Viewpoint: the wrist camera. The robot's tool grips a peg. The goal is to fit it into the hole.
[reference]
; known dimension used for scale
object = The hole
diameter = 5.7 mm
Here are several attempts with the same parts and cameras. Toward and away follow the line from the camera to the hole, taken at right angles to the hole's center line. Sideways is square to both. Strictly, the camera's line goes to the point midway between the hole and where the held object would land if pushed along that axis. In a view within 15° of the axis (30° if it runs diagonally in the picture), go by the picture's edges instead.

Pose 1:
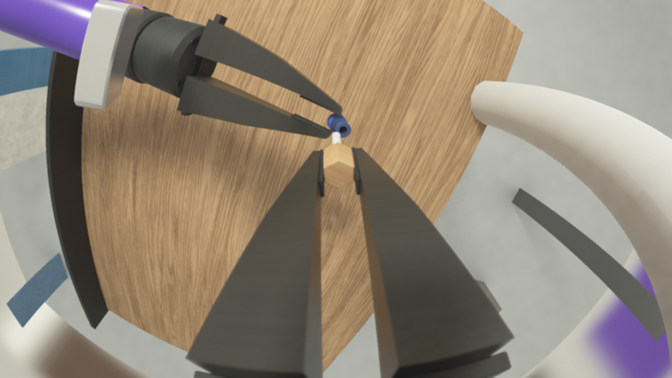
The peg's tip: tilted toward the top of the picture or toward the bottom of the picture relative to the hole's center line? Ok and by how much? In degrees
up, 9°
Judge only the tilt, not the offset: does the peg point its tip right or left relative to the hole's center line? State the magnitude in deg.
right, 9°
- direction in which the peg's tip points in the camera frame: [-0.03, -0.61, 0.79]

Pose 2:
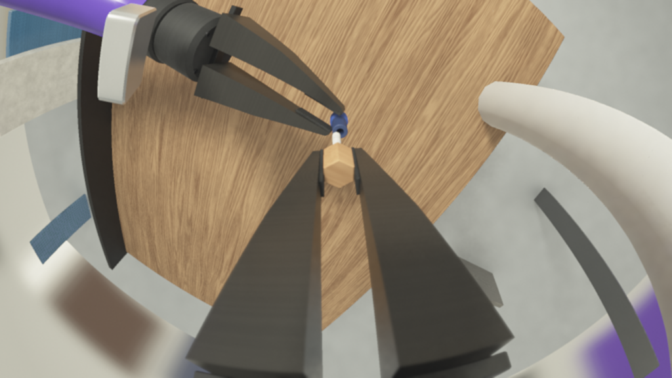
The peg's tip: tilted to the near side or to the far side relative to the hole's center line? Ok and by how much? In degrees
0°
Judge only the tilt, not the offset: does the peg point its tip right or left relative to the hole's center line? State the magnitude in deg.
0°
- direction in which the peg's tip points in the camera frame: [-0.03, -0.61, 0.79]

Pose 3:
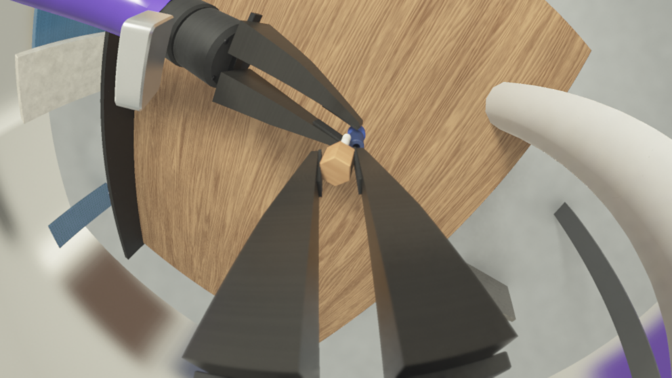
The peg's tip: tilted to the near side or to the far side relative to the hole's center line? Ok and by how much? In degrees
far side, 2°
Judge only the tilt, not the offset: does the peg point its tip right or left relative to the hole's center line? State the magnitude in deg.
right, 6°
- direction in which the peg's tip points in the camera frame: [0.17, -0.56, 0.81]

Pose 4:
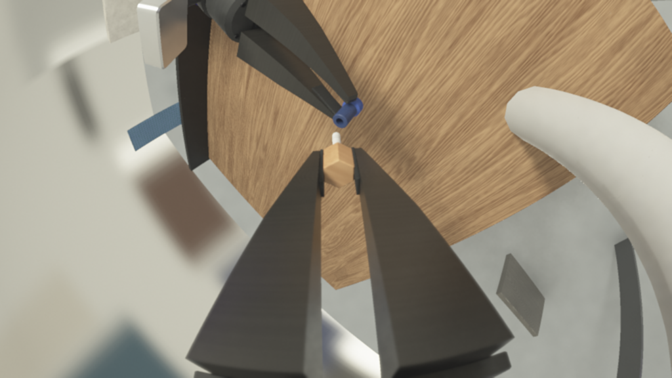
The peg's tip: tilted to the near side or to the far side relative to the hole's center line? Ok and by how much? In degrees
far side, 27°
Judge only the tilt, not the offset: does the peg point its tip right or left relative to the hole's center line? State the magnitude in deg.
left, 16°
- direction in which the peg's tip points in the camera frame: [-0.03, -0.61, 0.79]

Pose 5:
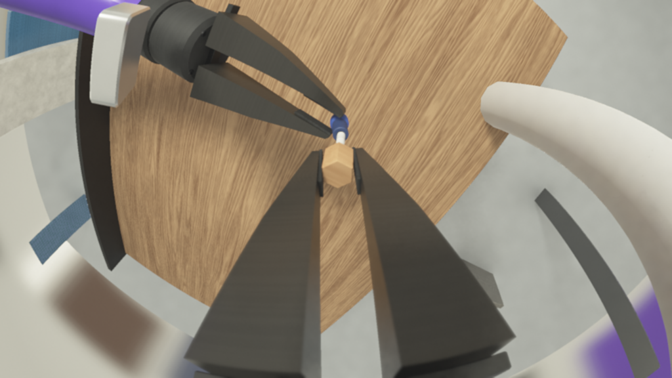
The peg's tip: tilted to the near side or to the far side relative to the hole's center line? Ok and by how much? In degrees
0°
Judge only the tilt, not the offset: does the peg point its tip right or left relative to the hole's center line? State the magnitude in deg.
right, 5°
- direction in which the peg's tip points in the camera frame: [0.06, -0.61, 0.79]

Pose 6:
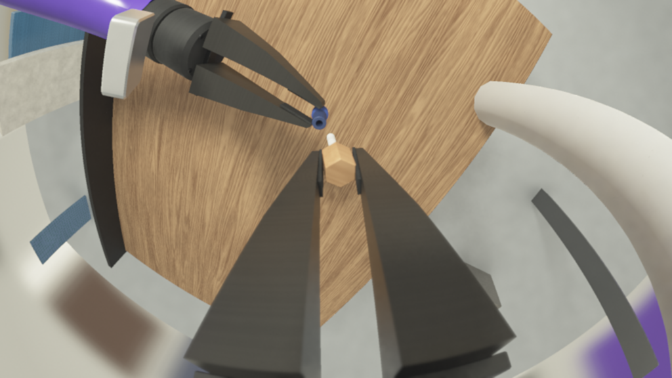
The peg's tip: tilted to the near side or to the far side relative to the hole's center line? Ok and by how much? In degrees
far side, 1°
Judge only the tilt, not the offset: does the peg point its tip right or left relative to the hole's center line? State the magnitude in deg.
left, 6°
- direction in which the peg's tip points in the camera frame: [-0.13, -0.58, 0.80]

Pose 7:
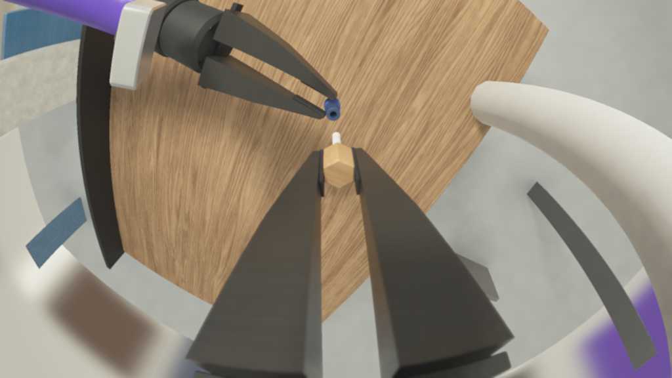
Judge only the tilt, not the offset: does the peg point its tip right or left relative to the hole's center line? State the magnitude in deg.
right, 2°
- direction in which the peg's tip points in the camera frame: [-0.03, -0.61, 0.79]

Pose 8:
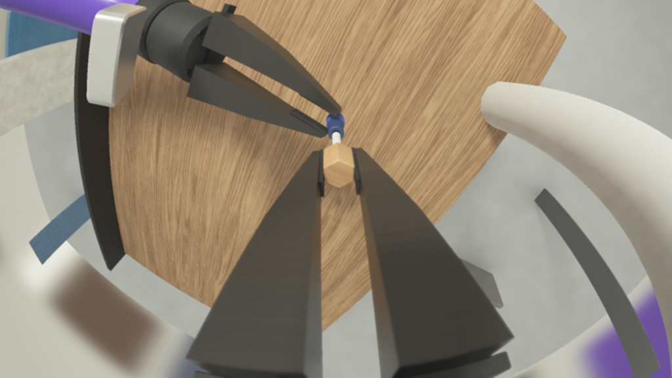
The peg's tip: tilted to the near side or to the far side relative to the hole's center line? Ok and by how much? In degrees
0°
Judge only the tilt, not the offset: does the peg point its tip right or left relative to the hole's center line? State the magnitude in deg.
0°
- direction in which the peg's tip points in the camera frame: [-0.03, -0.61, 0.79]
